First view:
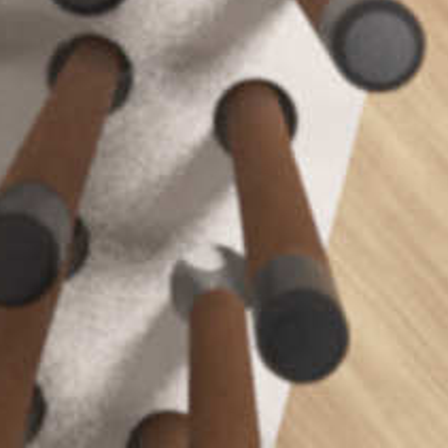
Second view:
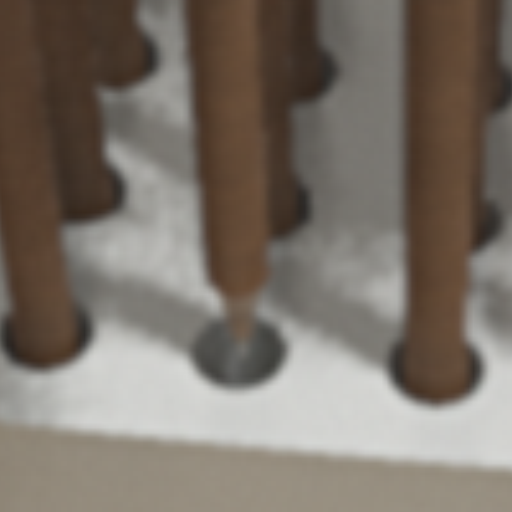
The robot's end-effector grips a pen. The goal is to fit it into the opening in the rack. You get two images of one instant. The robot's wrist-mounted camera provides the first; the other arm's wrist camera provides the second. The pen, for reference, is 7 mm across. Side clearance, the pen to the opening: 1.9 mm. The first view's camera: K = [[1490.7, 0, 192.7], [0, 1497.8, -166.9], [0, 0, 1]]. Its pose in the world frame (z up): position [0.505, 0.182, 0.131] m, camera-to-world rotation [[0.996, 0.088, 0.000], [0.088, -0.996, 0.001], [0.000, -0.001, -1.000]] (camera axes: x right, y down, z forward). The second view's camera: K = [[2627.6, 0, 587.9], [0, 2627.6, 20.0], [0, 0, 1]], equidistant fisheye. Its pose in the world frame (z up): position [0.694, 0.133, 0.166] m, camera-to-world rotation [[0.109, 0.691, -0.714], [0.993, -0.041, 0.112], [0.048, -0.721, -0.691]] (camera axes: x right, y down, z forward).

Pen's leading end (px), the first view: (216, 284)
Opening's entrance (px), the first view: (211, 287)
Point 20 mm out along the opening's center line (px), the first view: (214, 341)
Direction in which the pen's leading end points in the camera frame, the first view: [0.00, 0.00, 1.00]
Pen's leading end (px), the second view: (243, 352)
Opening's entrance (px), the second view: (238, 350)
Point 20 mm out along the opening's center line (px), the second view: (228, 229)
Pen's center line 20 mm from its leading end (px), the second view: (234, 231)
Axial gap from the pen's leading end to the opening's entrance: 0.2 mm
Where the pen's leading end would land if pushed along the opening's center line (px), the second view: (243, 353)
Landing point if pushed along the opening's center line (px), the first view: (216, 284)
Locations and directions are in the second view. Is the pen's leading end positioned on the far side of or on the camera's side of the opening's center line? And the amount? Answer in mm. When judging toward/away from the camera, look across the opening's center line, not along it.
0.5 mm to the camera's side
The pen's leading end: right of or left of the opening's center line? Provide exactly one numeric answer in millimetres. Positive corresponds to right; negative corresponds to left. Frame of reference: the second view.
0.5
